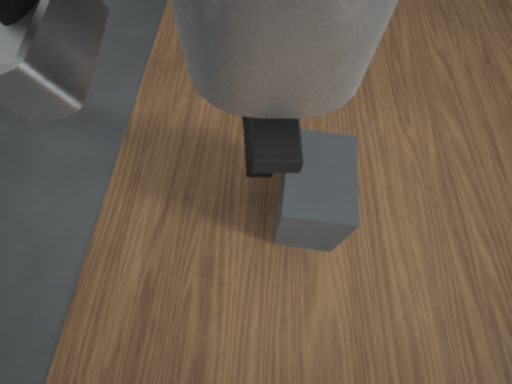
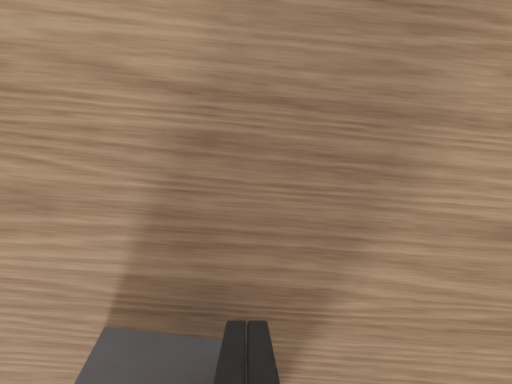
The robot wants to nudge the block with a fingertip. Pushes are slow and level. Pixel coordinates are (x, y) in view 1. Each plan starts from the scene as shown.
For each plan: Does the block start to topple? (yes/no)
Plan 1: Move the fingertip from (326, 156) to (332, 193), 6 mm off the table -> no
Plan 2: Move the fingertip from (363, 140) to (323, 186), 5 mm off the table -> no
